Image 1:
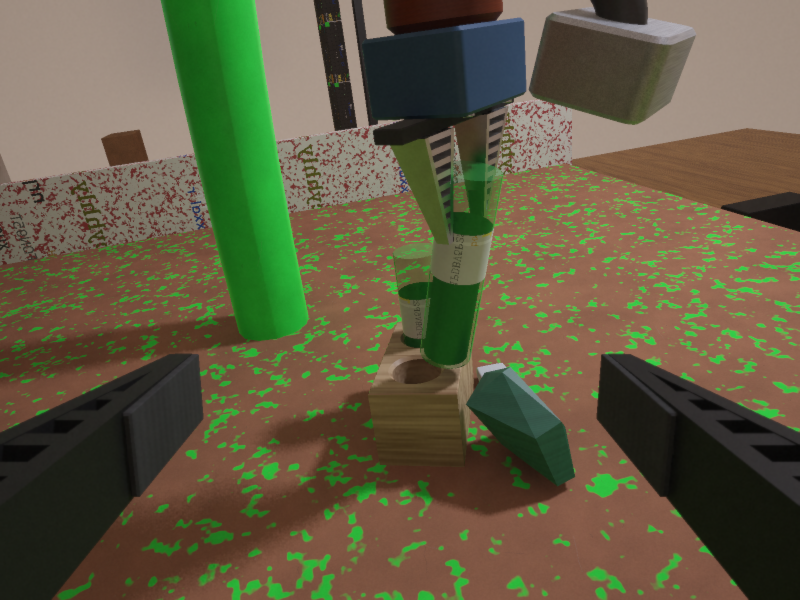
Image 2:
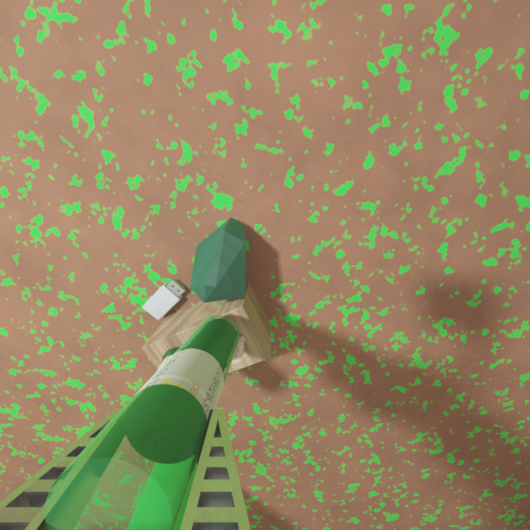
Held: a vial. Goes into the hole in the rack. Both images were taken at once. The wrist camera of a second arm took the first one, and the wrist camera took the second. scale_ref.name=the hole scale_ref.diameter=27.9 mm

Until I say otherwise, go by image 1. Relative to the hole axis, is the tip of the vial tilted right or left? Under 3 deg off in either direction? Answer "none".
left

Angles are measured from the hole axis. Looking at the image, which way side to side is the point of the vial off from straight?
Left

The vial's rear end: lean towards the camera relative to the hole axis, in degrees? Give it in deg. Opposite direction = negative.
+8

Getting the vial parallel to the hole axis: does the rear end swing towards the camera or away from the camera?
away

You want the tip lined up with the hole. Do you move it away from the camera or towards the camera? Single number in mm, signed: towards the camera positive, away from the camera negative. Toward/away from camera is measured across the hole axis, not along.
-9.1
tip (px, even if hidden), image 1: x=445, y=354
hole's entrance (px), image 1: x=416, y=368
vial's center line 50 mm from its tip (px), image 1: x=457, y=272
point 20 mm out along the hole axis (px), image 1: x=412, y=337
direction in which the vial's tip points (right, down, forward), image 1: [-0.08, 0.85, 0.52]
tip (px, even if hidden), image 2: x=219, y=334
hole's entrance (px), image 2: x=227, y=346
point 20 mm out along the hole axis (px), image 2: x=222, y=366
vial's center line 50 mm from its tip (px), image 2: x=193, y=377
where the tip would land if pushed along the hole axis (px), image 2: x=223, y=324
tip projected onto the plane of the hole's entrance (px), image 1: x=447, y=373

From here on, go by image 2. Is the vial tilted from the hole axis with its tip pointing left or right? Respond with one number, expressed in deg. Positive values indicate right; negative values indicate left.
+5

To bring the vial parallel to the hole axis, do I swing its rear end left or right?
right

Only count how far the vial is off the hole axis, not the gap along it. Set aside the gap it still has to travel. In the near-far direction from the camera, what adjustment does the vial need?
Move it farther from the camera.

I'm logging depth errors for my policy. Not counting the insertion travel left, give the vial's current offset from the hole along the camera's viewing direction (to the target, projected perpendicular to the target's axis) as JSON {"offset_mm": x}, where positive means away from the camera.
{"offset_mm": -17.1}
